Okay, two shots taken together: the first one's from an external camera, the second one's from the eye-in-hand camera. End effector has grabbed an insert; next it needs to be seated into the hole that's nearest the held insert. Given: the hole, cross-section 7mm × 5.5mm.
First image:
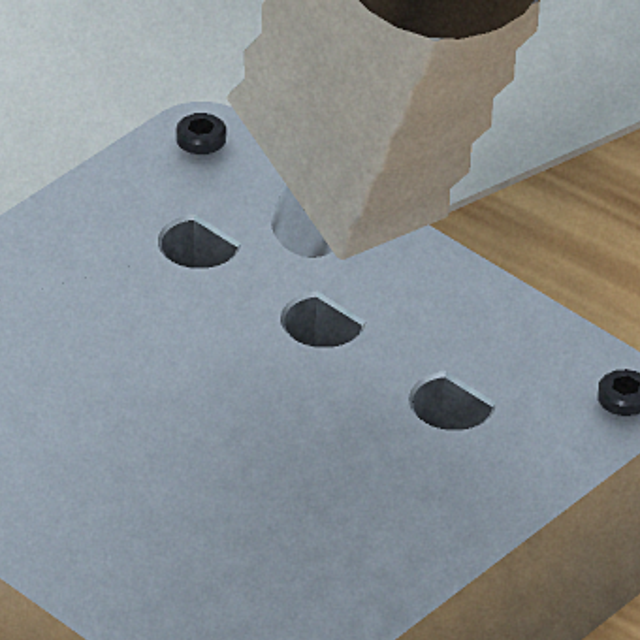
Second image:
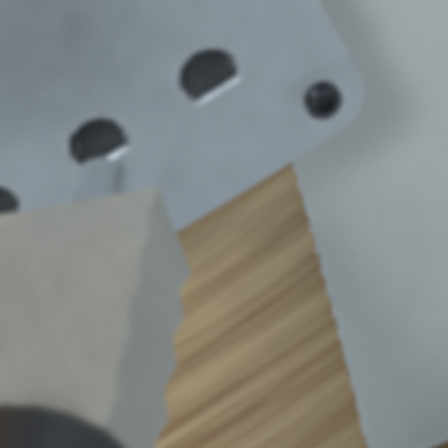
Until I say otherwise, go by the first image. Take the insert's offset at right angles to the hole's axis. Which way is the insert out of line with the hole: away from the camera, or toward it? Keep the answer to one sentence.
It is out of line toward the camera.
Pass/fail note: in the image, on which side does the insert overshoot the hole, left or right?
Left
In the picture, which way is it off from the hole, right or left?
left
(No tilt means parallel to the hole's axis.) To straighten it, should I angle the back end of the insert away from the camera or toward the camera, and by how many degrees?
Away from the camera, 14 degrees
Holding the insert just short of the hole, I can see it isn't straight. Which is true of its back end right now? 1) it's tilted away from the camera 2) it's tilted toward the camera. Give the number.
2
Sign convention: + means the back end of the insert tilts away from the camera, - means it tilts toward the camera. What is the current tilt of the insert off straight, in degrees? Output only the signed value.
-14
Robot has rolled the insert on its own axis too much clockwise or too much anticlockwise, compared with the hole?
clockwise
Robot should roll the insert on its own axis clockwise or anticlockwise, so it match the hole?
anticlockwise
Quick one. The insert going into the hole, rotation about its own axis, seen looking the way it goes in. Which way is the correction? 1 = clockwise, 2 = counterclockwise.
2
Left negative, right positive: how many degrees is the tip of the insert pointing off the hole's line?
-13°
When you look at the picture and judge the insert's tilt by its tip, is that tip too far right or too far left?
The tip is too far left.
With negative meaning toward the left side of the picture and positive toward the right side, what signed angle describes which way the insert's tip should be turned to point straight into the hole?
+13°
